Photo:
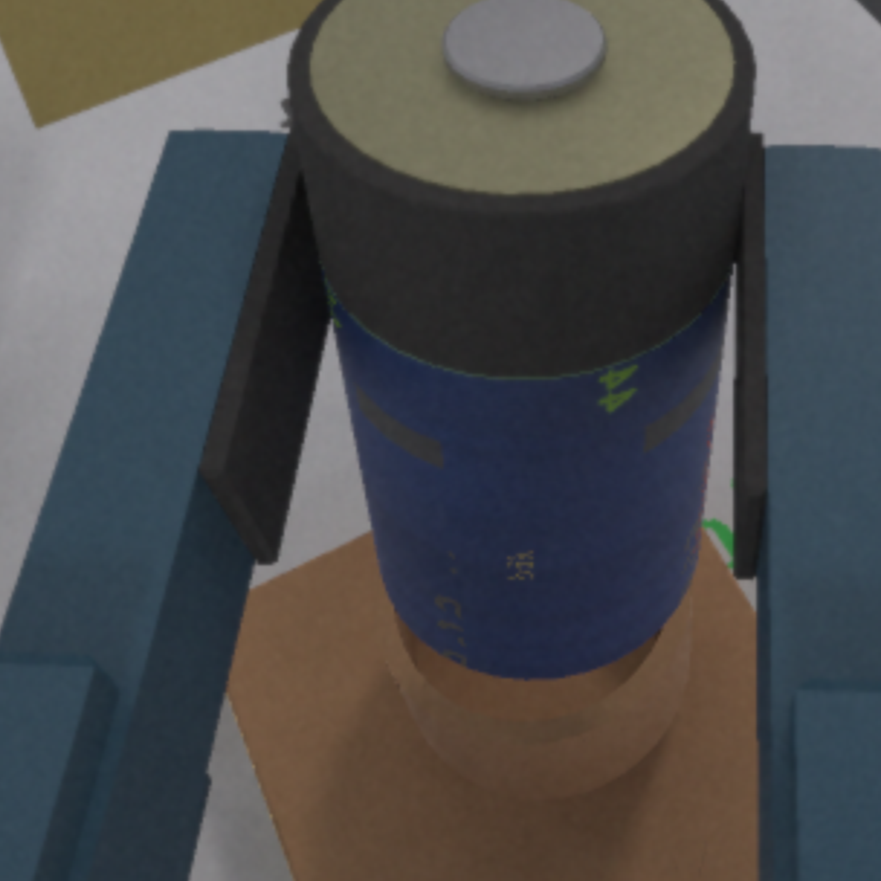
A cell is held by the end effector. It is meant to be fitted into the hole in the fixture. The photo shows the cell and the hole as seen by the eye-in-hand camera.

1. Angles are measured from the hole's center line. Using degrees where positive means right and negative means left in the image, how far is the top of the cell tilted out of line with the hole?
5°
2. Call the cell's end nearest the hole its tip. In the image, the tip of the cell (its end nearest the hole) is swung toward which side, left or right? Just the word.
left
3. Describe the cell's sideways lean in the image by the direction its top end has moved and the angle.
Right, 5°
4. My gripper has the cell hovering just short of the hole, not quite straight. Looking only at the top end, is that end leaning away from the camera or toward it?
Away from the camera.
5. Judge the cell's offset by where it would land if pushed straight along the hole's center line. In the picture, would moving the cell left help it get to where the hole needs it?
Yes
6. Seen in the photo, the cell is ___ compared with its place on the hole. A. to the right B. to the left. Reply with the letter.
A
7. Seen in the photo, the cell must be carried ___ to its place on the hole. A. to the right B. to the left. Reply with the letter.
B
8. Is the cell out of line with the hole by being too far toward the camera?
Yes
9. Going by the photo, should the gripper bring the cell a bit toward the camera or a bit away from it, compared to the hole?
A bit away from the camera, 5.7 mm.
